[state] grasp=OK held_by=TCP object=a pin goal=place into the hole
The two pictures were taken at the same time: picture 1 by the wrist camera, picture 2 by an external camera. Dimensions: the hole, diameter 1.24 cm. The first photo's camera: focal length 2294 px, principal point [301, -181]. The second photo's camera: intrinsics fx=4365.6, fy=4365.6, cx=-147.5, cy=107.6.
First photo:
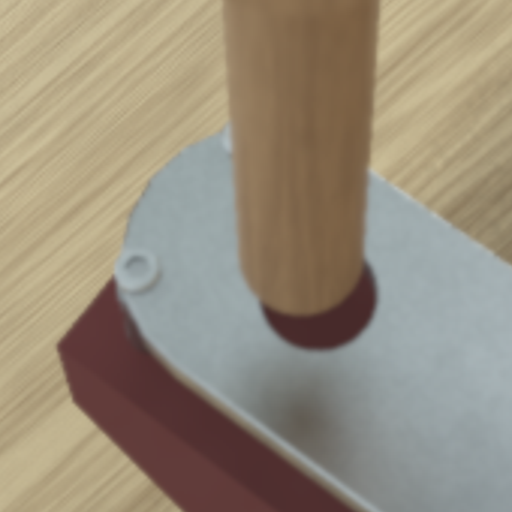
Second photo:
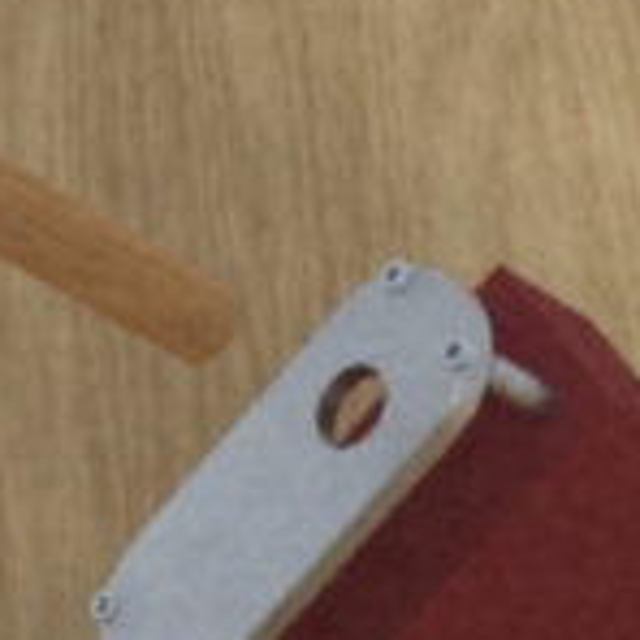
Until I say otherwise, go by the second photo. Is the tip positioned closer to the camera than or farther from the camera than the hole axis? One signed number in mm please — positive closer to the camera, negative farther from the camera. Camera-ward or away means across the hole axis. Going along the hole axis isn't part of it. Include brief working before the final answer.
The second photo: tip at [206, 324], hole at [351, 406]
The first photo: tip at [301, 254], hole at [318, 293]
Let g be the gap along the axis, d the offset away from the second photo's camera, and s the offset downward in the second photo
s ≈ 0.1 mm
In the second photo it looks 21.9 mm out along the axis: 0.73 g + 0.68 d = 21.9
In the first photo it looks 3.5 mm out along the axis: 0.33 g - 0.89 d - 0.31 s = 3.5
Solving: g = 25.0 mm, d = 5.3 mm
Final answer: -5.3
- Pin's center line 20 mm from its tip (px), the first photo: [301, 168]
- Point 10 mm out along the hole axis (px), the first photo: [318, 259]
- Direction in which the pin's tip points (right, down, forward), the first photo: [0.00, 0.53, 0.85]
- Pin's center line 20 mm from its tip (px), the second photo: [106, 266]
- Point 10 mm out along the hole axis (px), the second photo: [303, 378]
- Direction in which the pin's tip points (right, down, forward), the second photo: [0.69, 0.40, 0.60]
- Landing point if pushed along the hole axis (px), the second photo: [327, 393]
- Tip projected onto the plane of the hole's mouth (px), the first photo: [302, 340]
